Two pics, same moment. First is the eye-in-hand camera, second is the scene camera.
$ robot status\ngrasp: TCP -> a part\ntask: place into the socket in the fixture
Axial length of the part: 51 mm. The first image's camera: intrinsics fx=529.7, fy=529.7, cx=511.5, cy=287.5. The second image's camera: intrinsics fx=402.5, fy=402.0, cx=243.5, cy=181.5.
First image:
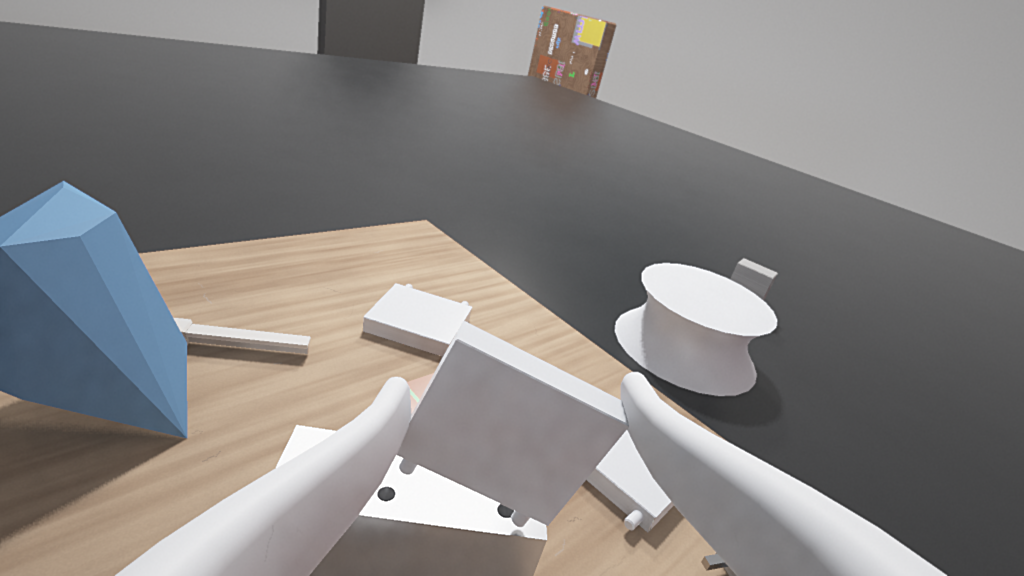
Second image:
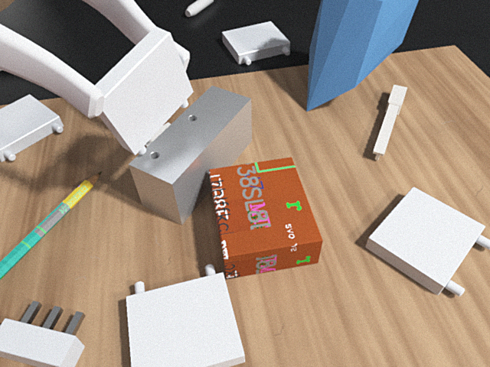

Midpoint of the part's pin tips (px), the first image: [462, 495]
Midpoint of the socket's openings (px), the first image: [446, 502]
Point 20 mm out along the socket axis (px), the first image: [457, 456]
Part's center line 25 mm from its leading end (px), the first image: [500, 439]
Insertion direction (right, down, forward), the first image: [-0.21, 0.86, 0.47]
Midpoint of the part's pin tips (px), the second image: [164, 127]
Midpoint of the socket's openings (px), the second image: [174, 135]
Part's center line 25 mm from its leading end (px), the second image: [148, 99]
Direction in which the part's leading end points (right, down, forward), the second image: [0.15, 0.47, 0.87]
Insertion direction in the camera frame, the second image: [0.03, 0.66, 0.75]
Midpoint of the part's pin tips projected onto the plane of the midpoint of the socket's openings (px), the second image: [166, 137]
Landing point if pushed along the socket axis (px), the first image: [457, 512]

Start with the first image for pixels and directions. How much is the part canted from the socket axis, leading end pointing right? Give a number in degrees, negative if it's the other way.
-15

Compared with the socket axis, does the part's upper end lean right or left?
Right

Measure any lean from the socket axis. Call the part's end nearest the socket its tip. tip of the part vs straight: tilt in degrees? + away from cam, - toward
-2°

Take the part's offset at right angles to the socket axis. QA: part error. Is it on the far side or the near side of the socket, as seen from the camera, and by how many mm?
Near side, 2.8 mm

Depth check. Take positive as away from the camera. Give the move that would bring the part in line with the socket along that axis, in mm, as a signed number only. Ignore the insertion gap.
+2.8

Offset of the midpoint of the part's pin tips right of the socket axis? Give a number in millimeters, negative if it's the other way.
4.1

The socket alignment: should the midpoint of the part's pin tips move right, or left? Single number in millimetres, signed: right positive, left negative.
-4.1

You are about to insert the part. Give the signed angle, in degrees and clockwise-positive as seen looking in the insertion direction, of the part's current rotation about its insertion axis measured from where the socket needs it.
+7°

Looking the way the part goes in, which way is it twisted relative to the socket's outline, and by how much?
Clockwise, 7°

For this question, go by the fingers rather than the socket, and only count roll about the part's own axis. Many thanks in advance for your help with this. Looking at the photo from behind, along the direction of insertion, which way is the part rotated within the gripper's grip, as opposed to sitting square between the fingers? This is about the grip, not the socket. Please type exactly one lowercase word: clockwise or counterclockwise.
clockwise

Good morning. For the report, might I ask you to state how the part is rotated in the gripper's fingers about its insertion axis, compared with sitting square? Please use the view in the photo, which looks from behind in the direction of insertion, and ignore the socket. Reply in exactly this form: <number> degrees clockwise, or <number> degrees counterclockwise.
7 degrees clockwise

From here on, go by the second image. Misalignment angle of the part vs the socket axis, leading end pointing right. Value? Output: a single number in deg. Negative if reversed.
10

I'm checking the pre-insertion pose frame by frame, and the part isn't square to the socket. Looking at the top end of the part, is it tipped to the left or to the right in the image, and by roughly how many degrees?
To the left, about 10°

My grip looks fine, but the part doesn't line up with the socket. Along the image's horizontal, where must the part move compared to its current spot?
To the right of it.

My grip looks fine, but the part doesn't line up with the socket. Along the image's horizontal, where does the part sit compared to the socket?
To the left of it.
